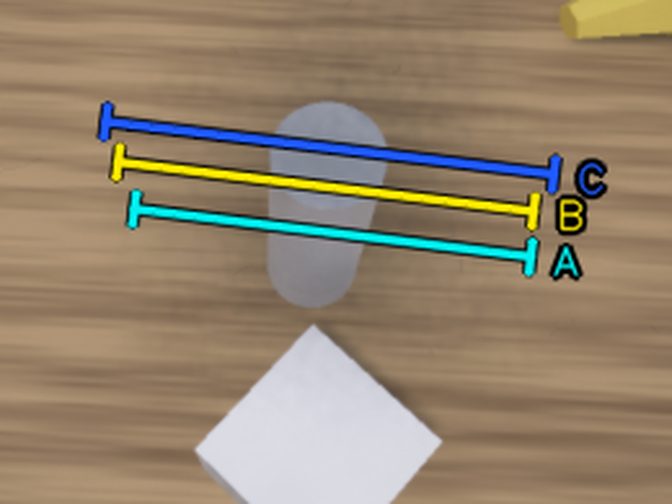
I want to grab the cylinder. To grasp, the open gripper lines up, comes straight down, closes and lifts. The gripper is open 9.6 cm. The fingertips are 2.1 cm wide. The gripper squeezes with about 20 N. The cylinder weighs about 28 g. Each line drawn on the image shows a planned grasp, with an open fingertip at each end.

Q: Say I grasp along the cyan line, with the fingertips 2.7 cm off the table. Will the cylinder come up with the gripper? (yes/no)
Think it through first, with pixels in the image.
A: Open fingertips: [134, 209] and [530, 256]
Way in: clear.
The fingers overlap it by 4.5 cm from their tips.
Width at the pads: 2.2 cm
Once gripped, the pads press on it head-on.
Weight: about 28 g
Center of mass: [318, 217], 0.0 cm horizontally from the middle of where it's gripped
The pads can hold that.
Answer: yes
